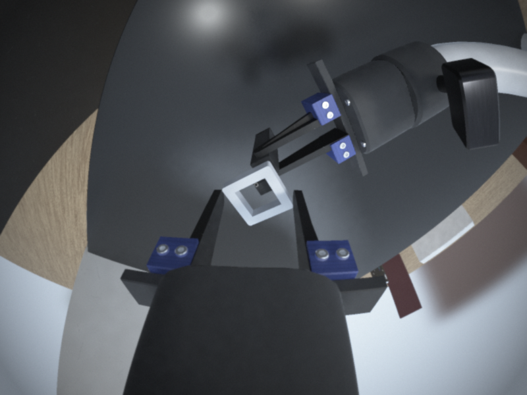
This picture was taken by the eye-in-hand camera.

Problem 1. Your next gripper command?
It's lined up and straight, so slide it straight on.
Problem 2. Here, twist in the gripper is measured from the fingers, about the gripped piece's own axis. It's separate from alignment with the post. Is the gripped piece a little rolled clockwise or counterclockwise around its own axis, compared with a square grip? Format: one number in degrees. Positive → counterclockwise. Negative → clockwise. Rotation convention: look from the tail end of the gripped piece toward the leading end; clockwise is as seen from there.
29
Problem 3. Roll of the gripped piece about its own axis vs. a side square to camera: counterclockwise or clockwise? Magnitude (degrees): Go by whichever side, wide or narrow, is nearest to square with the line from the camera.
34 degrees counterclockwise
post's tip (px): (263, 187)
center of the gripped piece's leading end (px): (258, 192)
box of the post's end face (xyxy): [255, 180, 272, 194]
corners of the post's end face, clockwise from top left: (255, 185), (266, 180), (272, 189), (261, 194)
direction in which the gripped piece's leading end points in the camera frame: [0.03, -0.55, 0.83]
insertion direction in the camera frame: [0.03, -0.56, 0.83]
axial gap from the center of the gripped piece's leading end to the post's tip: 2.0 mm
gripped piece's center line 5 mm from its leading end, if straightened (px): (258, 196)
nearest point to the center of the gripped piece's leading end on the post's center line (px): (263, 189)
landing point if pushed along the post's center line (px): (258, 190)
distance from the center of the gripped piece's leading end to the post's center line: 3.8 mm
